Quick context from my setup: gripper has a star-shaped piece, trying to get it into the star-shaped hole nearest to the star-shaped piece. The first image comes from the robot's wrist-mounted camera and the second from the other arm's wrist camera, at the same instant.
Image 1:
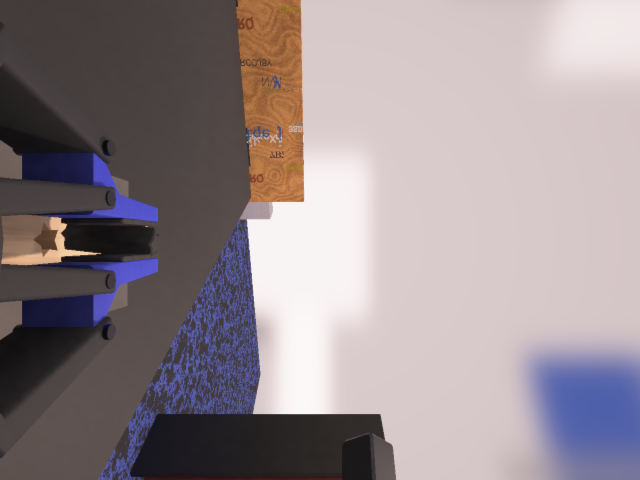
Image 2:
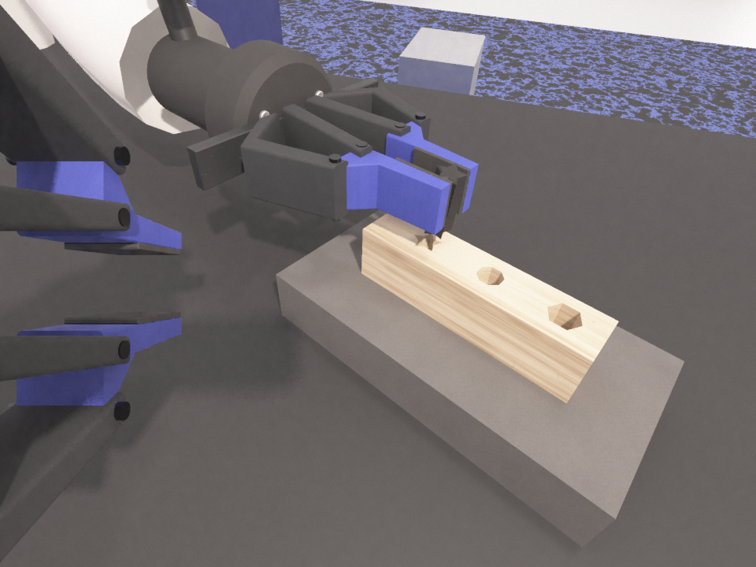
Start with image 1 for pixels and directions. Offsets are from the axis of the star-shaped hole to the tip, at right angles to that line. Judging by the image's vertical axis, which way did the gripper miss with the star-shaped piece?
Up

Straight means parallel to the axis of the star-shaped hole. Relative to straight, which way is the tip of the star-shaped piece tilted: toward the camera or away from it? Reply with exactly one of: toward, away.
toward

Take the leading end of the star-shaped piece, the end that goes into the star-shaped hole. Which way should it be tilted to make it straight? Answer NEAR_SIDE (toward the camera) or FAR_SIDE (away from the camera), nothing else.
FAR_SIDE

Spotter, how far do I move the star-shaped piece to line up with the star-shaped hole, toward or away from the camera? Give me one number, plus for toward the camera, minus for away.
+2.2 mm

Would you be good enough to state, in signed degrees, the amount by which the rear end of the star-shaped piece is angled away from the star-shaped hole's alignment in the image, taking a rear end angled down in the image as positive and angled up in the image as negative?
+8°
